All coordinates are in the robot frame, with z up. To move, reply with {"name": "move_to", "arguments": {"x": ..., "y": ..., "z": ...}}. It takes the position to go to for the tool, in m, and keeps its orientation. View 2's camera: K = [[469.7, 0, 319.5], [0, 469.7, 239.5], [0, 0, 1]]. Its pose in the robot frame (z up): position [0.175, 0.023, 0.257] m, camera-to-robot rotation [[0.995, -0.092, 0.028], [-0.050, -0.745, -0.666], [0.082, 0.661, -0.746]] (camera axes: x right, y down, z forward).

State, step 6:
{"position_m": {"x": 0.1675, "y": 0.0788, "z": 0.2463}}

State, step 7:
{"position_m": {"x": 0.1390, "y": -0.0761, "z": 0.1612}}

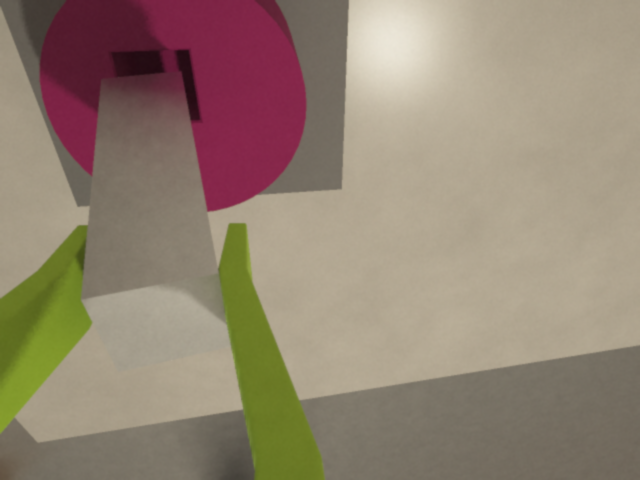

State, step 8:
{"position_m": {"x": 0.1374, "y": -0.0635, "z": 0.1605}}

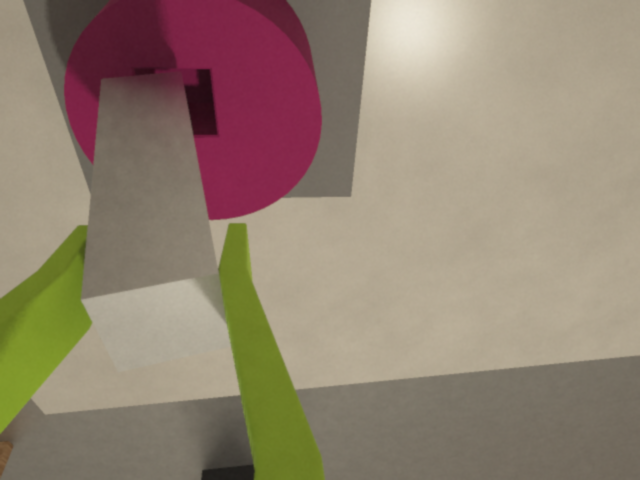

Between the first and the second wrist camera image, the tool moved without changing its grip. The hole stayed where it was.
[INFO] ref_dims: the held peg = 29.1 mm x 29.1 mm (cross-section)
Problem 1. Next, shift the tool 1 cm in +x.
{"name": "move_to", "arguments": {"x": 0.1474, "y": -0.0635, "z": 0.1605}}

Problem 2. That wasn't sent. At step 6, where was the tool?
{"x": 0.1675, "y": 0.0788, "z": 0.2463}

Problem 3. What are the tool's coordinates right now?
{"x": 0.1374, "y": -0.0635, "z": 0.1605}
